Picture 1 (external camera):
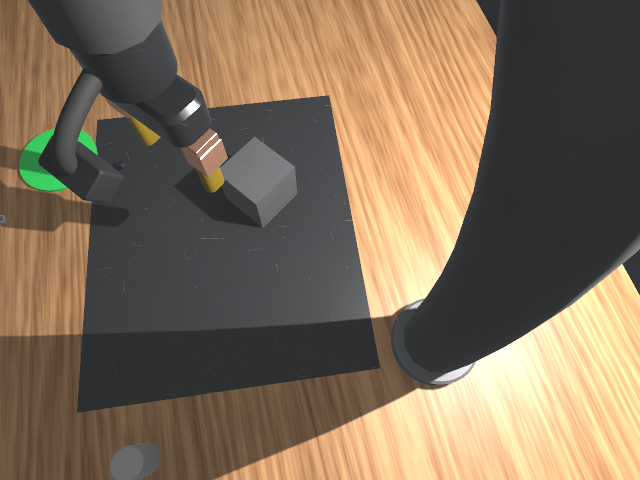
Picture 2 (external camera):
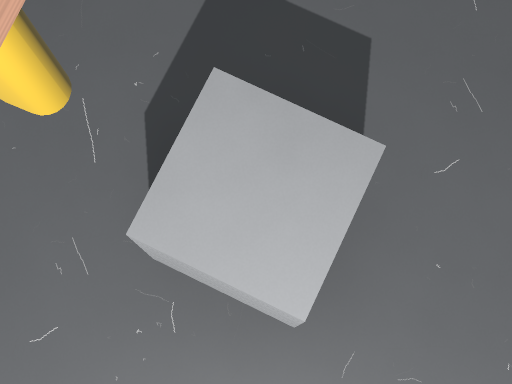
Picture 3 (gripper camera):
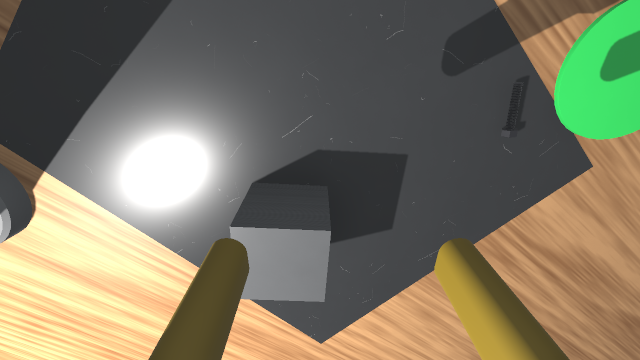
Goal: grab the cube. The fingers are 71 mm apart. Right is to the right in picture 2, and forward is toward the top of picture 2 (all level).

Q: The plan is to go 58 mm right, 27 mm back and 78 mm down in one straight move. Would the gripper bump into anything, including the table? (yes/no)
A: yes
